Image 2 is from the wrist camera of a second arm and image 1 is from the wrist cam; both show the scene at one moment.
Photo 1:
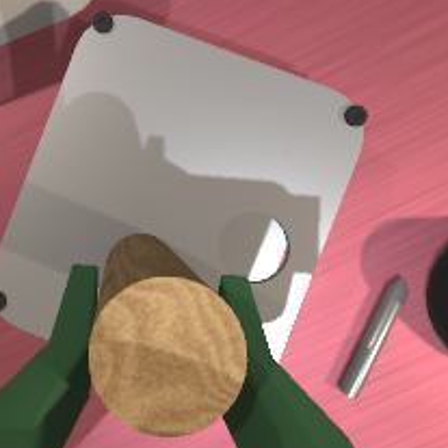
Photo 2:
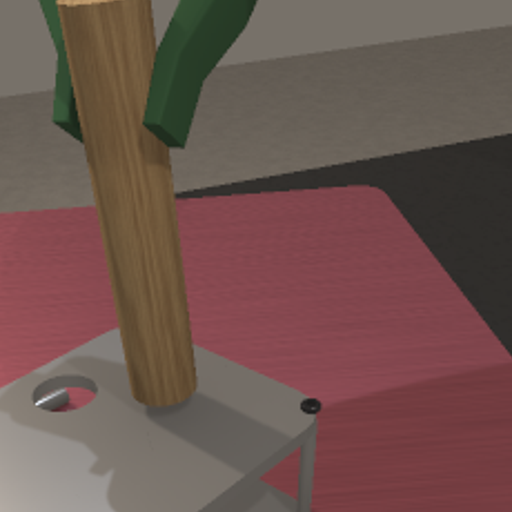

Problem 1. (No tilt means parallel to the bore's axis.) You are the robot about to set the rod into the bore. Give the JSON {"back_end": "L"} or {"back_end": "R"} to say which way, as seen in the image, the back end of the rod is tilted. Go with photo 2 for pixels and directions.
{"back_end": "L"}
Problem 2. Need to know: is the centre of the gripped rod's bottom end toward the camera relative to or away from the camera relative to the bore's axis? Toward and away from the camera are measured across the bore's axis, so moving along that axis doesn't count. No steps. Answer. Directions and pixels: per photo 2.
Toward
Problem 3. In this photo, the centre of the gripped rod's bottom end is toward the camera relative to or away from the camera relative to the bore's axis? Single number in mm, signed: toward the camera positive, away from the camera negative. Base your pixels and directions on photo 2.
12.6
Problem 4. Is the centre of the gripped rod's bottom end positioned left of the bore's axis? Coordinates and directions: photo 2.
No
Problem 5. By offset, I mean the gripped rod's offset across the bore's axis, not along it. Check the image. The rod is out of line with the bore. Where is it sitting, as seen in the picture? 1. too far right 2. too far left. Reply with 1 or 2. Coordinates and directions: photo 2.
1
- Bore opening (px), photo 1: (253, 247)
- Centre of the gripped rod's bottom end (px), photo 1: (140, 268)
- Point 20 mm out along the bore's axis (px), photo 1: (264, 255)
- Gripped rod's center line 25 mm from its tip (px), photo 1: (143, 279)
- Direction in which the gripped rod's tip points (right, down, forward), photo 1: [0.02, 0.05, 1.00]
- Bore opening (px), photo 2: (64, 392)
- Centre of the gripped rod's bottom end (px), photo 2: (164, 386)
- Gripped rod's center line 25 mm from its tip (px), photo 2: (153, 319)
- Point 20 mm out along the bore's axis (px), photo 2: (55, 341)
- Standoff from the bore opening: 5.9 mm
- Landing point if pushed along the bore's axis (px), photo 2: (165, 401)
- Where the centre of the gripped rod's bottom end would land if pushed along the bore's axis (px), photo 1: (141, 266)
